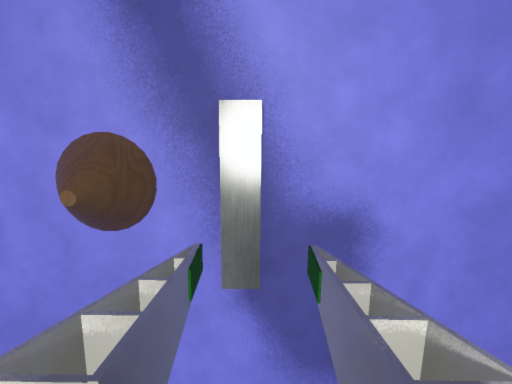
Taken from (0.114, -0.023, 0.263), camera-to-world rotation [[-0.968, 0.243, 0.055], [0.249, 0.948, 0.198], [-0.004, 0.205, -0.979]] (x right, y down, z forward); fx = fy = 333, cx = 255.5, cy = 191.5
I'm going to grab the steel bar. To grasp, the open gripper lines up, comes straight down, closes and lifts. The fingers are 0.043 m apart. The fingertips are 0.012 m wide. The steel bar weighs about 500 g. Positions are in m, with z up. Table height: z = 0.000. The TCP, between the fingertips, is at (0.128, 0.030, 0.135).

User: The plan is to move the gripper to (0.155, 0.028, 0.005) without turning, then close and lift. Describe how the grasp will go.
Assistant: A finger hits the steel bar on the way in.

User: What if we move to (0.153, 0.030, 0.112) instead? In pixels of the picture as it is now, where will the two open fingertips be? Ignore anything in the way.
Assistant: (161, 251) and (251, 253)

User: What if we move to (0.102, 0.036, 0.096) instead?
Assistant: (266, 228) and (349, 229)

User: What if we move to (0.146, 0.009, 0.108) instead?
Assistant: (164, 204) and (254, 205)

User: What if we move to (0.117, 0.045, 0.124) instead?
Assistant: (238, 273) and (335, 275)

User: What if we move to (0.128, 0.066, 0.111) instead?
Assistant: (230, 305) and (316, 306)

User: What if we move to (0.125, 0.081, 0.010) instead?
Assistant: (249, 252) and (302, 253)

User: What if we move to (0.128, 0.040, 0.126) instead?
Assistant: (212, 271) and (310, 272)

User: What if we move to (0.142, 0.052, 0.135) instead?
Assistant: (186, 312) and (288, 313)
